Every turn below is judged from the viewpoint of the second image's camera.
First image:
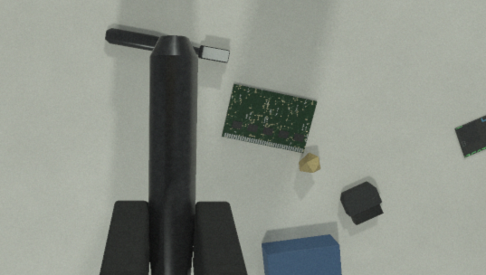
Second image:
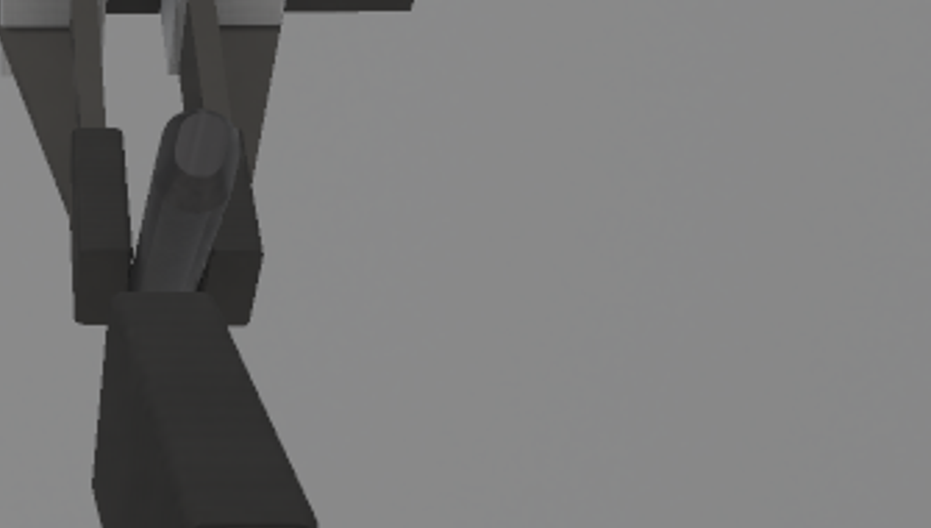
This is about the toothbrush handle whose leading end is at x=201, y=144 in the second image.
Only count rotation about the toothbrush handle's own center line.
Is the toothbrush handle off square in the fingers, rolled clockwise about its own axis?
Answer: Yes
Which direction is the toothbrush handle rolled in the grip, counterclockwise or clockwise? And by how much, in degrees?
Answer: Clockwise, 16°
